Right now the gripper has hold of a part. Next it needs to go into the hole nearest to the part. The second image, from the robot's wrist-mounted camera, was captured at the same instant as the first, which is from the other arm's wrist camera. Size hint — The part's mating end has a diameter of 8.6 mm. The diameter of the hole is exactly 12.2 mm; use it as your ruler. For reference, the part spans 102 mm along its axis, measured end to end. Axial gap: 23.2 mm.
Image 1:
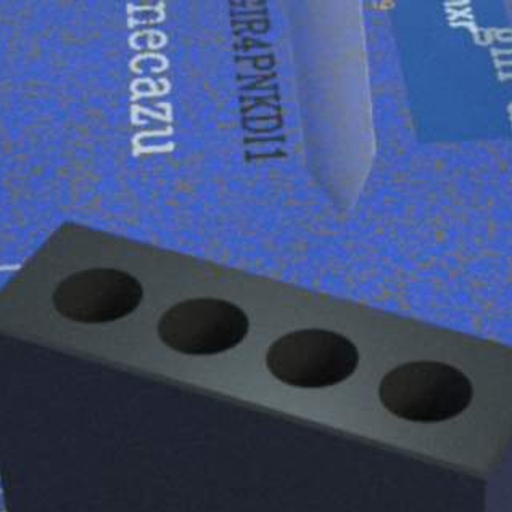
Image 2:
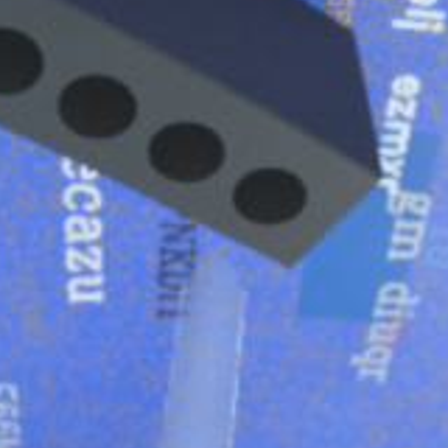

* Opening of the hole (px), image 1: x=312, y=358
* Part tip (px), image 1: x=344, y=206
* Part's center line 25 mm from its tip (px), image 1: x=324, y=28
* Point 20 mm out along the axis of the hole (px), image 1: x=308, y=232
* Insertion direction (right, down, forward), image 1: [-0.01, 0.68, 0.73]
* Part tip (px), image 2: x=217, y=252
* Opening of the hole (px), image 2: x=186, y=152
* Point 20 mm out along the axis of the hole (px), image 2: x=185, y=237
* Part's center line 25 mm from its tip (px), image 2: x=202, y=393
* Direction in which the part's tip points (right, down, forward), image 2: [0.13, -0.82, 0.55]
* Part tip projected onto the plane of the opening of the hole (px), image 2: x=216, y=152
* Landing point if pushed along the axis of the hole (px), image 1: x=347, y=354
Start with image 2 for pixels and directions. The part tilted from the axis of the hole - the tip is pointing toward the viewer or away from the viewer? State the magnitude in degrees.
Toward, 3°
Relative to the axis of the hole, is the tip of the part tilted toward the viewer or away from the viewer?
Toward
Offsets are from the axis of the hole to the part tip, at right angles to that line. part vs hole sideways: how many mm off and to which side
5 mm, right
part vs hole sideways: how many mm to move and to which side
5 mm, left
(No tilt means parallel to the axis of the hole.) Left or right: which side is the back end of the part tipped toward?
Left
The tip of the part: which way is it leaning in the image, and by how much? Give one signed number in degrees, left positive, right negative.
-5°
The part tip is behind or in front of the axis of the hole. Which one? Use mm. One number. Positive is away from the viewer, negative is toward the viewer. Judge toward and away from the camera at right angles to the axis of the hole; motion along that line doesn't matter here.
0
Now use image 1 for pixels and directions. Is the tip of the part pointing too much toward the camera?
No
